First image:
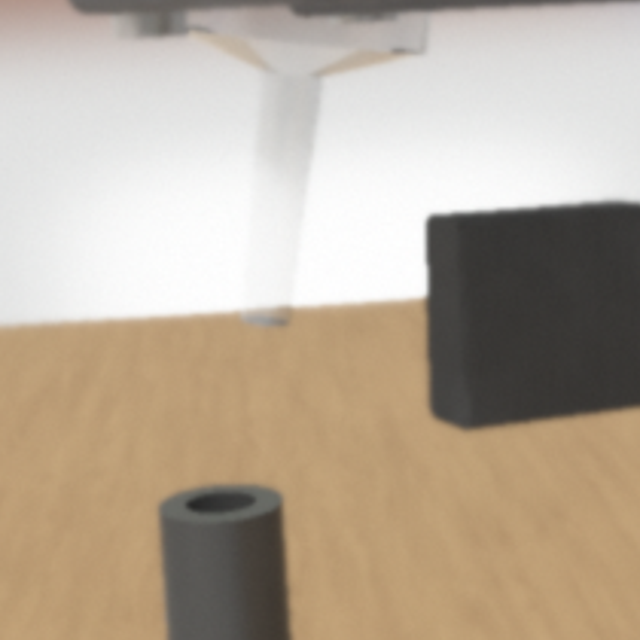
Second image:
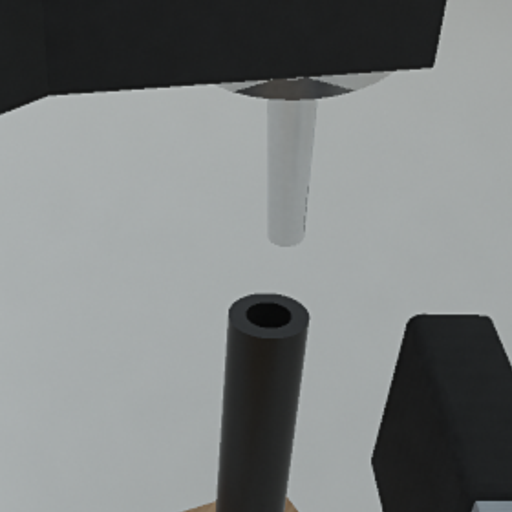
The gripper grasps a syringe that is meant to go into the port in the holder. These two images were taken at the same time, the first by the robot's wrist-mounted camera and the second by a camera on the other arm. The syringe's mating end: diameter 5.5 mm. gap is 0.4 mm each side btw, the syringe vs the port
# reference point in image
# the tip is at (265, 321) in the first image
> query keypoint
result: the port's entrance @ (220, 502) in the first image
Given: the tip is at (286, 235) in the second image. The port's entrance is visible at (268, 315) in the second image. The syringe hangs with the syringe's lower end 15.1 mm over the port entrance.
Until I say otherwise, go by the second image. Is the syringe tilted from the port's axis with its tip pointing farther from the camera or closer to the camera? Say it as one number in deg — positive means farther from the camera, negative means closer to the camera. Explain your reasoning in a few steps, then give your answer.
Tip at (286, 235)
10 mm back along its center line: (289, 164)
If it were straight, that would be at (294, 156)
The difference has a component of 6.4 px closer to the camera
At about 3.91 px/mm, that's 6.4 / 3.91 = 1.6 mm
Its top leans asin(1.6 / 10) = 9° that way, so its tip points farther from the camera
So: 9

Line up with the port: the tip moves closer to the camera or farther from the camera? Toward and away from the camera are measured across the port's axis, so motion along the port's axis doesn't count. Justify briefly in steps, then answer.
The second image: tip at (286, 235), port at (268, 315)
The first image: tip at (265, 321), port at (220, 502)
Let g be the gap along the axis, d the offset away from the second image's camera, and s the offset to the right in the second image
s ≈ 1.1 mm
In the second image it looks 9.7 mm out along the axis: 0.83 g + 0.55 d = 9.7
In the first image it looks 4.9 mm across the axis (right is positive): -0.98 d - 0.19 s = 4.9
Solving: g = 15.1 mm, d = -5.2 mm
So: farther

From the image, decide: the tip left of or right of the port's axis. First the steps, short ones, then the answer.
Tip at (286, 235), port at (268, 315)
Gap along the axis ≈ 15.1 mm
Pushed straight in, it lands at (275, 338)
Its miss has a component of 8.7 px right
Scale that way ≈ 7.61 px/mm
Offset = 8.7 / 7.61 = 1.1 mm
So: right

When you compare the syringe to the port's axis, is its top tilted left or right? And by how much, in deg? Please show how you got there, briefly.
Tip at (286, 235)
10 mm back along its center line: (289, 164)
If it were straight, that would be at (294, 156)
The difference has a component of 4.1 px left
At about 8.94 px/mm, that's 4.1 / 8.94 = 0.5 mm
Its top leans asin(0.5 / 10) = 3° that way, so its tip points right
So: left, 3 degrees
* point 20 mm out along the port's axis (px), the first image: (205, 273)
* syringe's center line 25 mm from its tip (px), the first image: (296, 38)
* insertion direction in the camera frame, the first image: [0.06, 1.00, 0.04]
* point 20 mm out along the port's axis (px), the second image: (282, 177)
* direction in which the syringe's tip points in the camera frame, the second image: [0.08, 0.64, 0.77]
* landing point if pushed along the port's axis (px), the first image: (276, 490)
